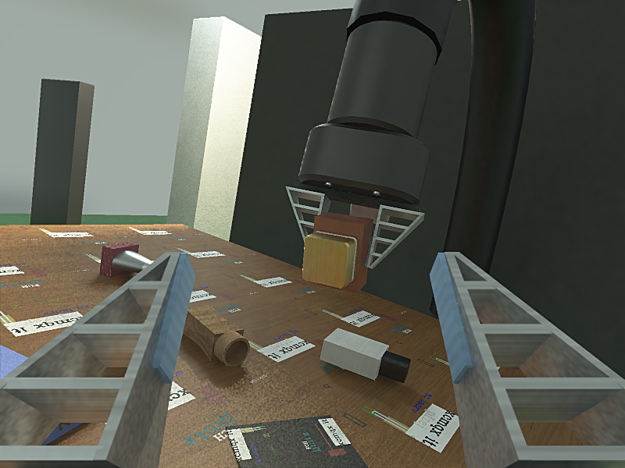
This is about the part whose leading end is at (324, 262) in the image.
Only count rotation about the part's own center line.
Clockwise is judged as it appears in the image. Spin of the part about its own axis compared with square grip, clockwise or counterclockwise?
Counterclockwise
